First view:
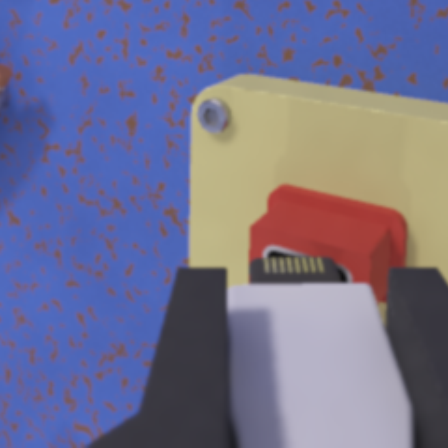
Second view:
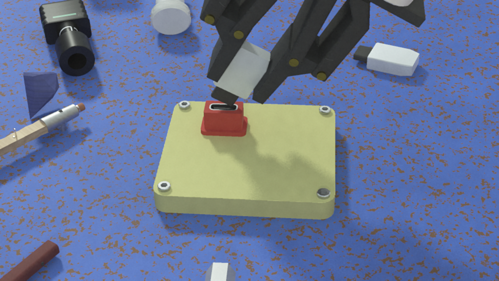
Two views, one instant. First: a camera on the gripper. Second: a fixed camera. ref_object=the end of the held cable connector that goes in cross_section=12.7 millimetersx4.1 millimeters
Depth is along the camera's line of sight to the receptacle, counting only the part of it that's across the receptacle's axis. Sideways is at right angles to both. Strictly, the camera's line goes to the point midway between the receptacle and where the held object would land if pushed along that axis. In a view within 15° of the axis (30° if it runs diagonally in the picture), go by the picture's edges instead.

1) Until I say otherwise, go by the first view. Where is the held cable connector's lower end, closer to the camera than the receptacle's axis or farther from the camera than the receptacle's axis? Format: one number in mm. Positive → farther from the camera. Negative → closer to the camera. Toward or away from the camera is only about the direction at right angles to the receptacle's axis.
-1.0

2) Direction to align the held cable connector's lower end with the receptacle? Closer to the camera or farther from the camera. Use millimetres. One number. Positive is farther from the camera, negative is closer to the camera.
1.0

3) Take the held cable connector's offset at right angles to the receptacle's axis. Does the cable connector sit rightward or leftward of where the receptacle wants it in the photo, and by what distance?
Leftward, 1.9 mm

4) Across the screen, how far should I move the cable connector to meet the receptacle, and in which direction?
1.9 mm to the right

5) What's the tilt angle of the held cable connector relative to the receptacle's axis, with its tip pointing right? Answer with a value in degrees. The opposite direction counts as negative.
-26

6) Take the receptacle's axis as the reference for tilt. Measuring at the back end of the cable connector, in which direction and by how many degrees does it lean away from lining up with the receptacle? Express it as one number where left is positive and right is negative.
-26°

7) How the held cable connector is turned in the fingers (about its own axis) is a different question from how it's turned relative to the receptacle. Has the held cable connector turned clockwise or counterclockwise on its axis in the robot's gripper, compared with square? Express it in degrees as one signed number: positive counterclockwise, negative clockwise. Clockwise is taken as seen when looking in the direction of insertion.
1
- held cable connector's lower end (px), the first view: (291, 268)
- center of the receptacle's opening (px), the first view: (306, 272)
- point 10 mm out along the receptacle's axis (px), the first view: (277, 305)
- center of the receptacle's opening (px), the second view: (223, 107)
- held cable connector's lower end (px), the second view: (221, 99)
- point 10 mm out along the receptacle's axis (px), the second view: (222, 90)
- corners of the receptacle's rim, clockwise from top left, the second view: (211, 104), (236, 104), (236, 110), (210, 109)
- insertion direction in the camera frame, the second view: [0.01, 0.79, 0.61]
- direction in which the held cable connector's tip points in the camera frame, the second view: [-0.47, 0.63, 0.62]
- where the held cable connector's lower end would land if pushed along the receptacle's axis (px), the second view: (222, 104)
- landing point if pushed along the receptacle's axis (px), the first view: (300, 259)

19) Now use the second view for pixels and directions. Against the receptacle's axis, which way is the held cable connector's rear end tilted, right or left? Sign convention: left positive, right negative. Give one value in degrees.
-29

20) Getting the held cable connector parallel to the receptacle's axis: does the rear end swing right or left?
left
